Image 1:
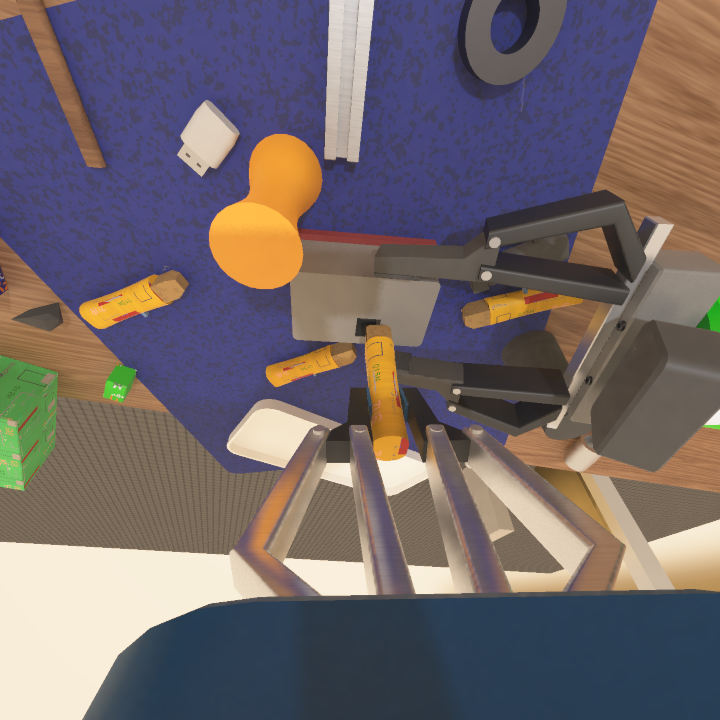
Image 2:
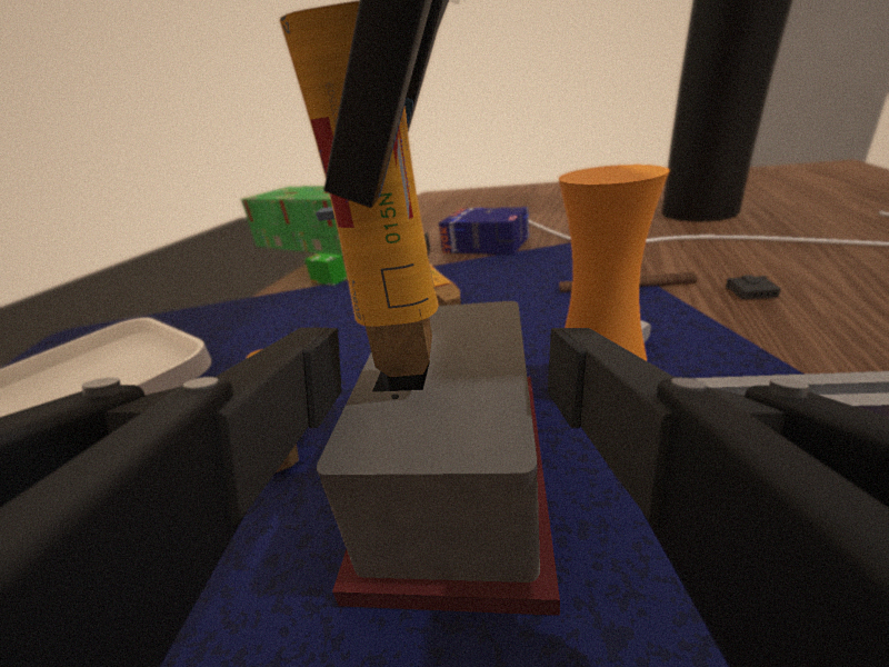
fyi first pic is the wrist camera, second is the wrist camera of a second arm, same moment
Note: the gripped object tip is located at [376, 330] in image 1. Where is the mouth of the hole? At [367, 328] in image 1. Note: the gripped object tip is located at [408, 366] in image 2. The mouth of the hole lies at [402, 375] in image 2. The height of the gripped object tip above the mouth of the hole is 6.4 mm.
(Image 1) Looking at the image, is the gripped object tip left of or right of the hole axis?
Right
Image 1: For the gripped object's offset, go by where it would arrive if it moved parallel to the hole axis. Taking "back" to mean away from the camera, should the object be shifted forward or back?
back
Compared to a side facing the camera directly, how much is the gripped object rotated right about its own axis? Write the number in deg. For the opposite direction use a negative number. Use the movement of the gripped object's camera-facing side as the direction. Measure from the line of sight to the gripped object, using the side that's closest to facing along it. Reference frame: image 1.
9
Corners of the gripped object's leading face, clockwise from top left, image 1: [369, 324], [385, 324], [383, 336], [369, 336]
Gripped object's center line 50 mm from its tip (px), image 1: [383, 395]
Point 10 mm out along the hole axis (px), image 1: [368, 338]
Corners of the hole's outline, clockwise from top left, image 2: [383, 363], [430, 360], [423, 390], [371, 392]
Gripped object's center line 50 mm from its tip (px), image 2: [371, 179]
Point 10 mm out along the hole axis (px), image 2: [396, 347]
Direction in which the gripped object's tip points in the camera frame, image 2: [0.13, 0.87, 0.47]
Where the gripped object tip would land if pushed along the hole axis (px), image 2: [412, 385]
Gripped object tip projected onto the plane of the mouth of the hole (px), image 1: [376, 323]
